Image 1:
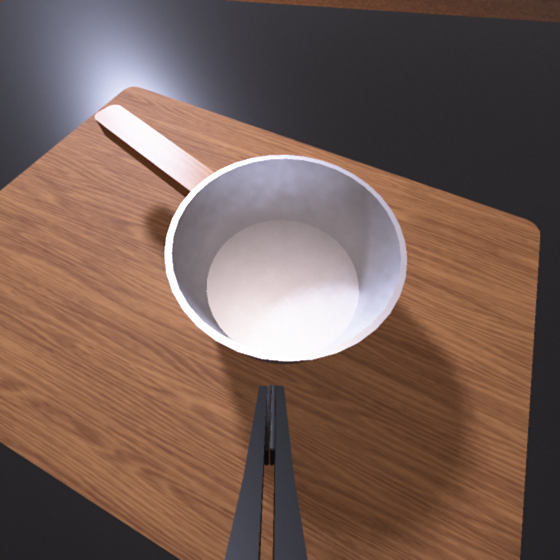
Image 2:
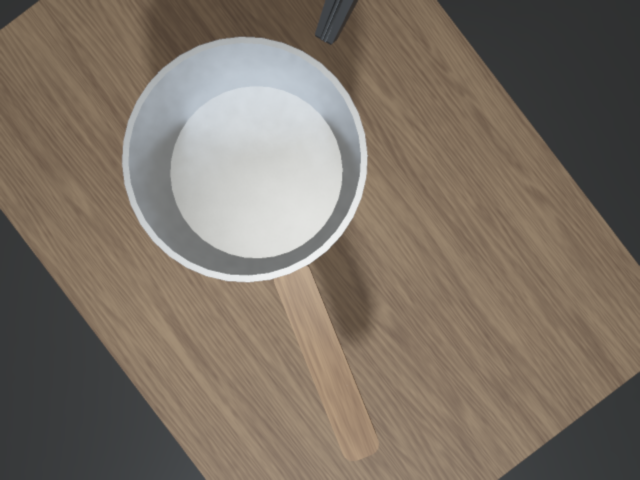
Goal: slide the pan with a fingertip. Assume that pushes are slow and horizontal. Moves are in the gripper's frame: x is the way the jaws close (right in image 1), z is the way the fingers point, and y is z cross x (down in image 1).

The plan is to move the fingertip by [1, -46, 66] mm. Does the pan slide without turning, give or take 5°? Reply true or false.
true

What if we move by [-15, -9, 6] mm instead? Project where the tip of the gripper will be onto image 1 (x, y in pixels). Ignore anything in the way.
[240, 368]

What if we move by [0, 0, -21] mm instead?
[270, 435]

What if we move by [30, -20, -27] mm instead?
[354, 418]

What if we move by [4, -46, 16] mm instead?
[283, 291]
